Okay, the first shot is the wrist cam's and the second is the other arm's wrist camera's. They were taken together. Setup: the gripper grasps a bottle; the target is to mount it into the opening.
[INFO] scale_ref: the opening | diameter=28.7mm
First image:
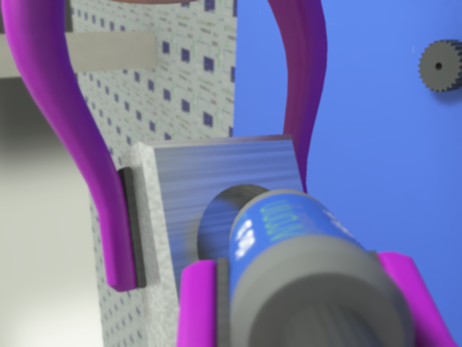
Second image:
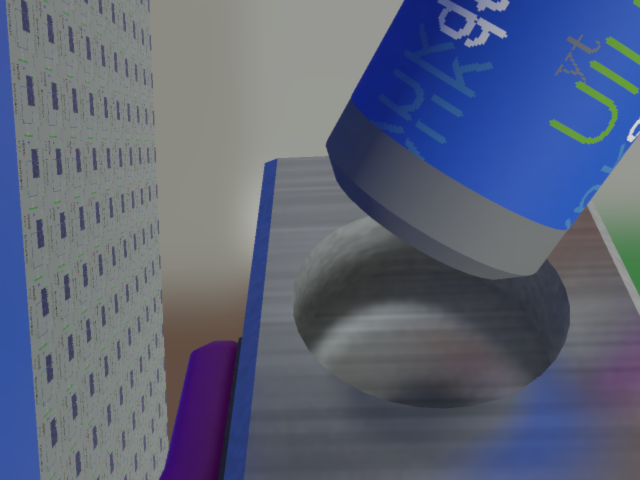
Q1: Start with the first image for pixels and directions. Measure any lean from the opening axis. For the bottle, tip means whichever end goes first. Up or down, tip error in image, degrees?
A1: Up 17°

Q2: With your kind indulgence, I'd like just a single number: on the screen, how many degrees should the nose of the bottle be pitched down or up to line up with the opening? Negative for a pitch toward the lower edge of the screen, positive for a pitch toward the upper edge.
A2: -17°

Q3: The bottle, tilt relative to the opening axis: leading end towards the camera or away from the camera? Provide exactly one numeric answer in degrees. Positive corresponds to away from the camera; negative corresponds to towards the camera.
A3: 32

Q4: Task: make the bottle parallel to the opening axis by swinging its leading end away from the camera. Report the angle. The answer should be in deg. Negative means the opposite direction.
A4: -32

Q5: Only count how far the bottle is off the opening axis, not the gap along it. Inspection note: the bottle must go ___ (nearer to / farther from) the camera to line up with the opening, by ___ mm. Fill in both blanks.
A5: Nearer to, 1.2 mm

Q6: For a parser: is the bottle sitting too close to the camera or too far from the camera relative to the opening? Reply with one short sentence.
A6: It is too far from the camera.

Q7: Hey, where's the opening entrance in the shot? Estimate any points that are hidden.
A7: (252, 244)

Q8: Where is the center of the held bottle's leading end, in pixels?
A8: (282, 239)

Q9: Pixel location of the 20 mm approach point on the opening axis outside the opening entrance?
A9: (307, 236)

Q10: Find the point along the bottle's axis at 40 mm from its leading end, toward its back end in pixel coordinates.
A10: (317, 326)

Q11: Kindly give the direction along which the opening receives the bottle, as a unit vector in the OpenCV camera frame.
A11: [-0.49, 0.21, 0.84]

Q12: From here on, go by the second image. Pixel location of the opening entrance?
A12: (427, 292)

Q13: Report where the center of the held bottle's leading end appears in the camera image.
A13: (420, 218)

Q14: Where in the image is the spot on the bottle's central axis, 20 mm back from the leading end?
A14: (544, 25)

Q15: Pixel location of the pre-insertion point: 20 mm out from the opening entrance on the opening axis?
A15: (439, 129)

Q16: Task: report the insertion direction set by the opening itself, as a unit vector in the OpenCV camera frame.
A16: [0.06, 0.75, 0.66]

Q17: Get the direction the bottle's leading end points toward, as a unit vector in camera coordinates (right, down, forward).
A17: [-0.47, 0.81, 0.34]

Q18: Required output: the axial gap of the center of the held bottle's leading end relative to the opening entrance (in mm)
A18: 10.2 mm

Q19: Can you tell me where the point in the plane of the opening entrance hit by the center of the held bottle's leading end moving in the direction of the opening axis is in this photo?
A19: (416, 293)

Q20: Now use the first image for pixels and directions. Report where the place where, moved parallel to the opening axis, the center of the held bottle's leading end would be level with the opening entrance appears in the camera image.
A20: (257, 243)

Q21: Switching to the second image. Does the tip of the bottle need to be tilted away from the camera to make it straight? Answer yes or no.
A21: yes

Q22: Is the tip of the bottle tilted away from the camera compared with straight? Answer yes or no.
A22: no
